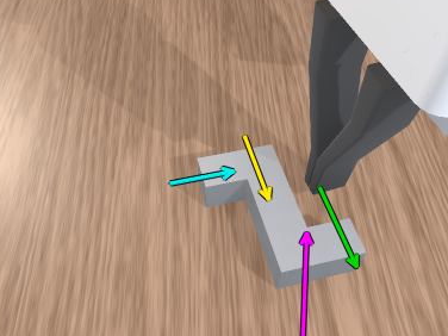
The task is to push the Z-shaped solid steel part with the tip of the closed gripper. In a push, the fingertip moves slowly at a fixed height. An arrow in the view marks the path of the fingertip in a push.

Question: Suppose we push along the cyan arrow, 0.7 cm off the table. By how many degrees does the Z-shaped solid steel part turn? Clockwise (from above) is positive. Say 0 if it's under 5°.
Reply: 23
